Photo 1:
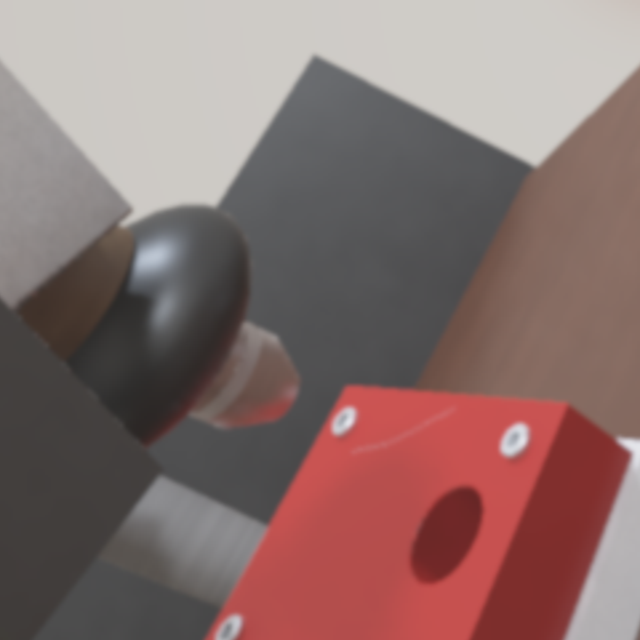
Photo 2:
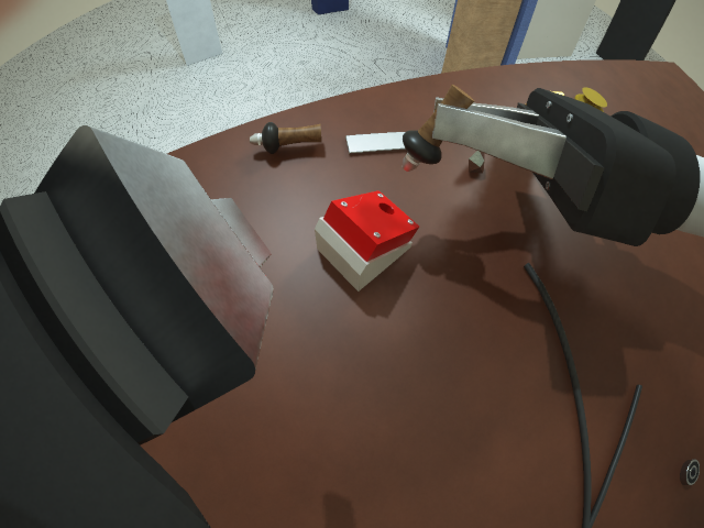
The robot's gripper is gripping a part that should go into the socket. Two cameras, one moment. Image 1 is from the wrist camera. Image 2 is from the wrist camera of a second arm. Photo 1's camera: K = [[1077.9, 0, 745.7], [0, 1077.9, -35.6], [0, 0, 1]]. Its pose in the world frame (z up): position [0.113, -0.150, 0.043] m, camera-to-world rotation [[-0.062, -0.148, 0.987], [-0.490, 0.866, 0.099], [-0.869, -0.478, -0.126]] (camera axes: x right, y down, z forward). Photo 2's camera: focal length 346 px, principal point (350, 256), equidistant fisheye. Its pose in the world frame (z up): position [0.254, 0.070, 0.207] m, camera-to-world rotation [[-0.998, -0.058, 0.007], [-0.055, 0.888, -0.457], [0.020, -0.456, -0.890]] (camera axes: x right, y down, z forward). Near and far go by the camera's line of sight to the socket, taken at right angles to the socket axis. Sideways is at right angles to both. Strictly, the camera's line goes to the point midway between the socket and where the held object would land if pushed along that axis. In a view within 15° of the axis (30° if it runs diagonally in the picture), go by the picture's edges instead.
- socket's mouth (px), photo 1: (445, 533)
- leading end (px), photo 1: (281, 396)
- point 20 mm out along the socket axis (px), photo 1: (323, 460)
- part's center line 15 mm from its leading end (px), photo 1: (161, 342)
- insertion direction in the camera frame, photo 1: [0.54, 0.67, 0.50]
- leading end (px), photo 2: (405, 168)
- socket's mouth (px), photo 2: (386, 208)
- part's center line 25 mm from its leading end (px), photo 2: (429, 137)
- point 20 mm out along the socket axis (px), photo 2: (401, 183)
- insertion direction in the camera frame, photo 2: [-0.40, 0.69, 0.60]
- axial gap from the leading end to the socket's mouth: 29.1 mm
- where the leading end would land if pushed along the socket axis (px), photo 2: (384, 205)
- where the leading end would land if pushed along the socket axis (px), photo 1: (463, 507)
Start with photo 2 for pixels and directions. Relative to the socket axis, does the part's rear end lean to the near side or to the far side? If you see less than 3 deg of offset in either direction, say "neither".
neither
